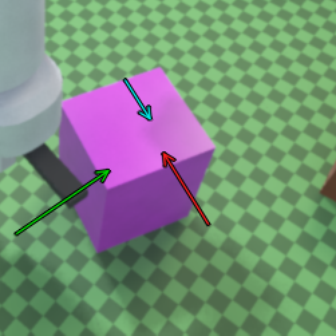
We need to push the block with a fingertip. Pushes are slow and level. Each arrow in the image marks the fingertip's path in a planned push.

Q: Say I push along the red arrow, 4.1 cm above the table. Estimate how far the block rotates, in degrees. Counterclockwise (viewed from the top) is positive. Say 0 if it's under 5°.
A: 41
